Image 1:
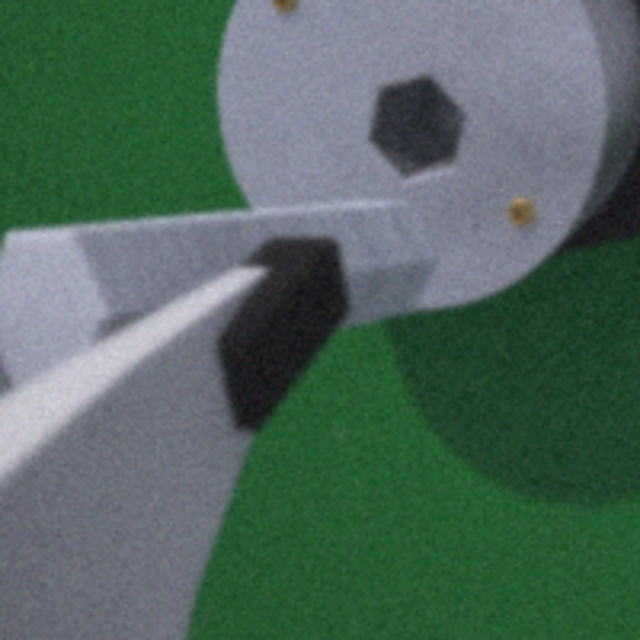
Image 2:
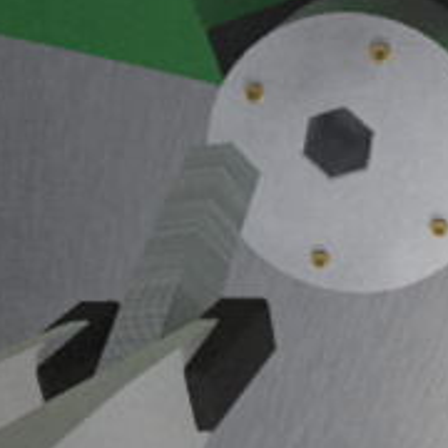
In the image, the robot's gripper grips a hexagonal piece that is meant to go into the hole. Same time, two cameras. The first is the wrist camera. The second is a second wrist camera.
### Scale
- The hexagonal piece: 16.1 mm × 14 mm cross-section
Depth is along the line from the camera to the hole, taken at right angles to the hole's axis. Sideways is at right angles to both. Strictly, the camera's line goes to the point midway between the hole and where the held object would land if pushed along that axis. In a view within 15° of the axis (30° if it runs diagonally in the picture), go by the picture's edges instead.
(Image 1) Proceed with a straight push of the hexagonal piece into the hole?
Not yet. Tilt the hexagonal piece's tail end 11° toward the bottom of the picture, pivoting on its tip. Twist it 13° anticlockwise, as seen from its tail end. Shift the hexagonal piece 14.1 mm toward the top of the picture and 6.4 mm further from the camera. Then slide it straight in.
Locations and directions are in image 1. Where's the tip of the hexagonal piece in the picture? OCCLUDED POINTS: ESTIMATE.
(387, 255)
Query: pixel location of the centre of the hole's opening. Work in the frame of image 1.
(414, 128)
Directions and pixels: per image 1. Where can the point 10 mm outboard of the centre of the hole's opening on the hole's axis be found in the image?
(391, 139)
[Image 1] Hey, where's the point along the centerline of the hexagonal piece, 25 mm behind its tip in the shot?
(286, 272)
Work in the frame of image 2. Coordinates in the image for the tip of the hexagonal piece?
(219, 176)
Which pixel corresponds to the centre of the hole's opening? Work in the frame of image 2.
(336, 143)
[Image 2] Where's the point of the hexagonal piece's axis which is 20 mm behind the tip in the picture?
(195, 240)
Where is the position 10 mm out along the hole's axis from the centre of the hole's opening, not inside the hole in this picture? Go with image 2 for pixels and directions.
(326, 159)
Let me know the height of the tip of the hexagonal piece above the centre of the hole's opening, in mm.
41.7
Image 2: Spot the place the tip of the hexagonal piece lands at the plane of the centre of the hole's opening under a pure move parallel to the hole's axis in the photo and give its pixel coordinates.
(280, 106)
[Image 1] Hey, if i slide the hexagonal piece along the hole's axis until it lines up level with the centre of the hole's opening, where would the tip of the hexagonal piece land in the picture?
(487, 189)
